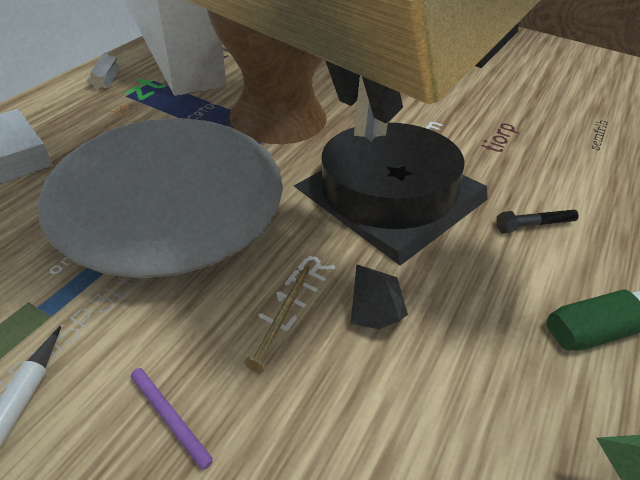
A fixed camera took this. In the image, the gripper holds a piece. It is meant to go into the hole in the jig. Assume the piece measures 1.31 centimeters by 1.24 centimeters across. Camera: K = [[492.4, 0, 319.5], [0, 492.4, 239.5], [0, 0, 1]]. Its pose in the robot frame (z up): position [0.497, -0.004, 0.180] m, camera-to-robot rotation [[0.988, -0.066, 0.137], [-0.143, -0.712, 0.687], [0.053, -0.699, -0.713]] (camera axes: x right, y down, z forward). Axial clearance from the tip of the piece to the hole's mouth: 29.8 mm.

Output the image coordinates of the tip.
(369, 132)
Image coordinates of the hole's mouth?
(398, 172)
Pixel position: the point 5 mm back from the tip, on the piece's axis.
(370, 121)
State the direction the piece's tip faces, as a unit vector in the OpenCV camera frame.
[-0.04, 0.71, 0.71]
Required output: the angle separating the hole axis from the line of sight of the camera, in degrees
57 degrees
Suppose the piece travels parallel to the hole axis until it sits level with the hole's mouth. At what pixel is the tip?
(365, 192)
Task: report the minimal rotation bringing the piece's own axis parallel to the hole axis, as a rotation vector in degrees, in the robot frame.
[-4, -3, 0]
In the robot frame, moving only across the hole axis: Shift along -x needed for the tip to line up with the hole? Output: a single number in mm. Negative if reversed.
-18
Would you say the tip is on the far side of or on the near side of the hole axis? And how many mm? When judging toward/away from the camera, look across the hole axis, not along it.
near side, 18 mm
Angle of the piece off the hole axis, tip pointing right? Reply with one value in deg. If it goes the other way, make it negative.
-4
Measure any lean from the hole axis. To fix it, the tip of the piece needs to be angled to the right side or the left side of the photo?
It needs to be angled to the right side.
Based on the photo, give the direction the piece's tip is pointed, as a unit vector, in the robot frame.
[0.01, -0.01, -1.00]
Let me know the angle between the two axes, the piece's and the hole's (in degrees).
5 degrees
